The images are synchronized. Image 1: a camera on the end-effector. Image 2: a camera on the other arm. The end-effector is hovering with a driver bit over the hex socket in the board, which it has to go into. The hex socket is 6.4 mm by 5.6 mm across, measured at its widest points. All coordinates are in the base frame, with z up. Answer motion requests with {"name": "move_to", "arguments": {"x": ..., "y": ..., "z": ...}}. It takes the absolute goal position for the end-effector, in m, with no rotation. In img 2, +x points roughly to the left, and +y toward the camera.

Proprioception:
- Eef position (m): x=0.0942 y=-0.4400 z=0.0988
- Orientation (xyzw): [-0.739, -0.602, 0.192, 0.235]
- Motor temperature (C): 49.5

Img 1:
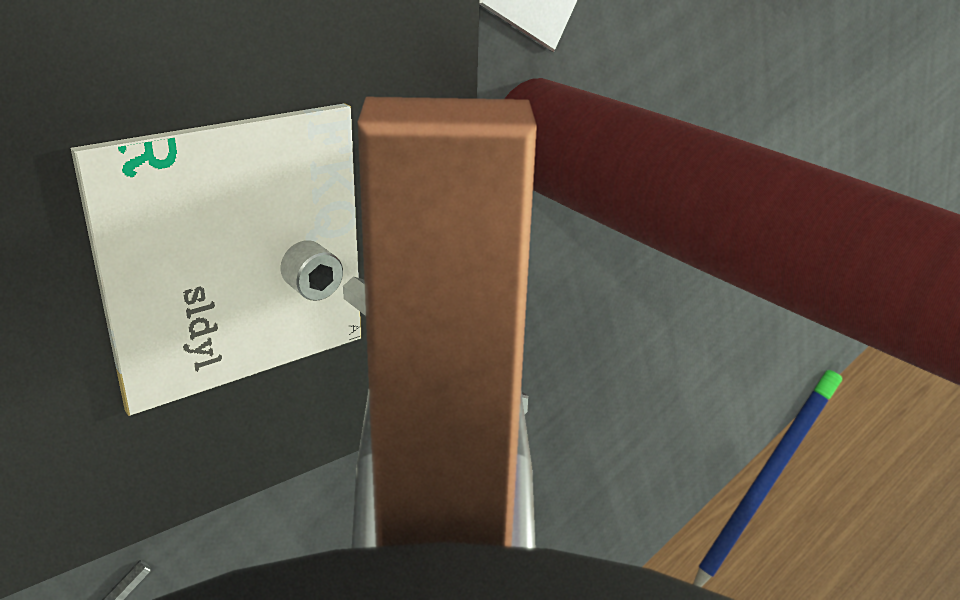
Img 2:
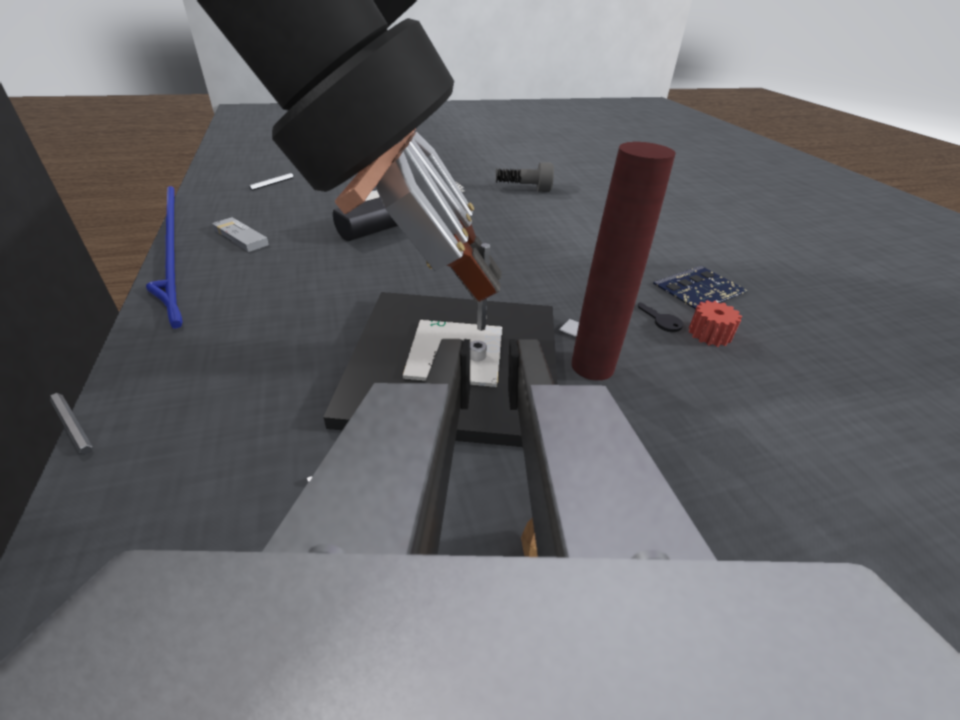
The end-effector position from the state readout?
x=0.0942 y=-0.4400 z=0.0988
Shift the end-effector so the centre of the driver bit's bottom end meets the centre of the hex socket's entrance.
{"name": "move_to", "arguments": {"x": 0.0959, "y": -0.4385, "z": 0.0877}}
